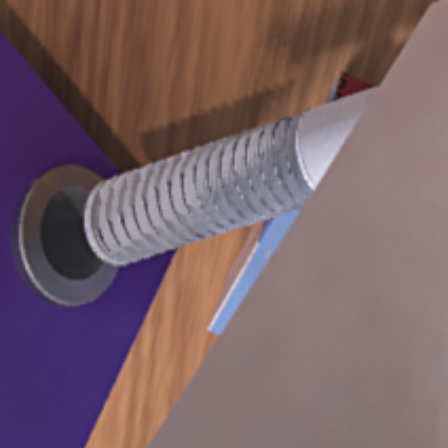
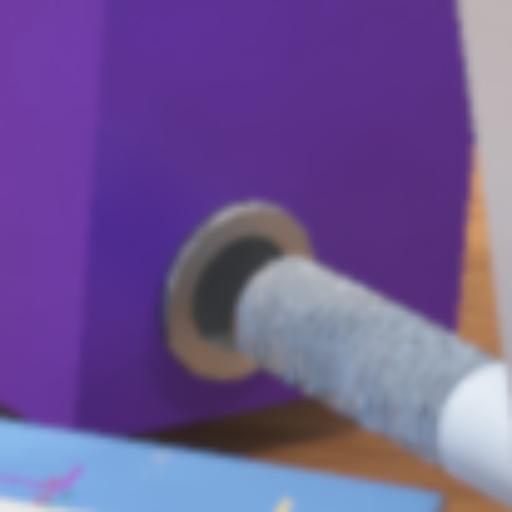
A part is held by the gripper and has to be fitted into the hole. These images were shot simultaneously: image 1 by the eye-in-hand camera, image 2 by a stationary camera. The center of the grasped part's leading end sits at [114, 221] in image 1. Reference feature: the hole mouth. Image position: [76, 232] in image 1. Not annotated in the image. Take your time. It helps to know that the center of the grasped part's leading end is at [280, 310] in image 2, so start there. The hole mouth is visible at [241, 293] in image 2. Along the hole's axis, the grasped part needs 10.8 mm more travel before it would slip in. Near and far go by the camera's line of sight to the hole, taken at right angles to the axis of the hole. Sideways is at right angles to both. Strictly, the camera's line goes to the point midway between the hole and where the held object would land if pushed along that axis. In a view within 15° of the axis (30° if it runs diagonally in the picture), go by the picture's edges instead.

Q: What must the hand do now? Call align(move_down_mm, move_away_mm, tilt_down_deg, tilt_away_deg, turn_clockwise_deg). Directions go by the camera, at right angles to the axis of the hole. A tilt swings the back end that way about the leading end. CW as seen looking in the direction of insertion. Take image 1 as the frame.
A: align(-0.3, 0.4, 0, 0, 0)
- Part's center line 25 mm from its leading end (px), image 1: [207, 190]
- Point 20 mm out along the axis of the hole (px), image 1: [148, 209]
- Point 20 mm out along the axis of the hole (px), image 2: [313, 331]
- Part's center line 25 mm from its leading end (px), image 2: [372, 360]
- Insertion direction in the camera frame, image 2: [-0.65, -0.22, 0.73]
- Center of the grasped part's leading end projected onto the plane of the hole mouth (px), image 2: [241, 290]
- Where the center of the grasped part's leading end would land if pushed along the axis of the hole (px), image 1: [75, 234]
